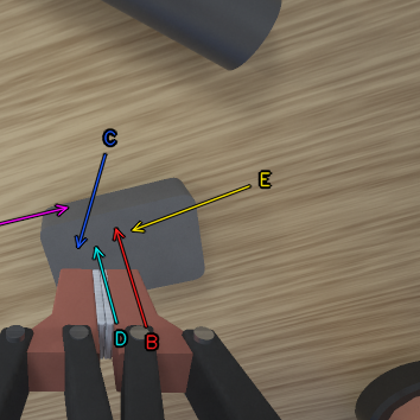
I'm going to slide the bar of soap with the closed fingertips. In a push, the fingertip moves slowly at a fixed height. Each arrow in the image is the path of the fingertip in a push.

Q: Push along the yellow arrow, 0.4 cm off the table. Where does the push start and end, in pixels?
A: From (249, 186) to (133, 230)

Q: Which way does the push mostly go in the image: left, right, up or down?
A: left

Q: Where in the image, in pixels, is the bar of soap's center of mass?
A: (121, 242)

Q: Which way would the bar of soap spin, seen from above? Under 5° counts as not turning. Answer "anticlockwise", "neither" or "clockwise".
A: neither
